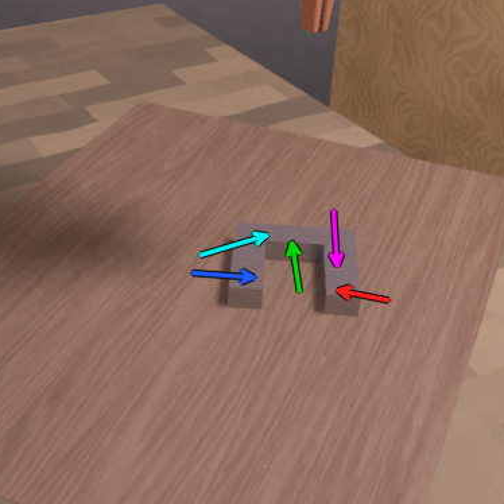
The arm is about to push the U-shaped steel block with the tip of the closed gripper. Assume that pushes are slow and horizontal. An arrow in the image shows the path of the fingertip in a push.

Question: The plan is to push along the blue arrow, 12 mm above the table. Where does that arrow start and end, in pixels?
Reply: From [193, 273] to [253, 277]

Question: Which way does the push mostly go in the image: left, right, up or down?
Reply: right

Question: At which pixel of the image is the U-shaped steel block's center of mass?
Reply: [293, 261]

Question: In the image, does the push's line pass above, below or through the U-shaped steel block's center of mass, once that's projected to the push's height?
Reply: Below it

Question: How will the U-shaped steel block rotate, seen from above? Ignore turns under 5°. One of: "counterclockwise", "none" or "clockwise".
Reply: counterclockwise
